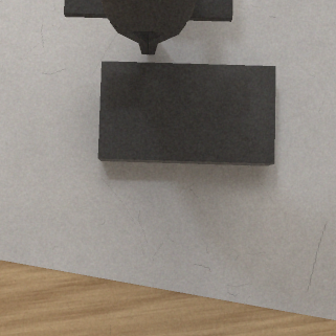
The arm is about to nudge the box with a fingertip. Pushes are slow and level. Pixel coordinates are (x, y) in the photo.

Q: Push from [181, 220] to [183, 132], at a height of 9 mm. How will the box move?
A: It slides along with almost no turn.
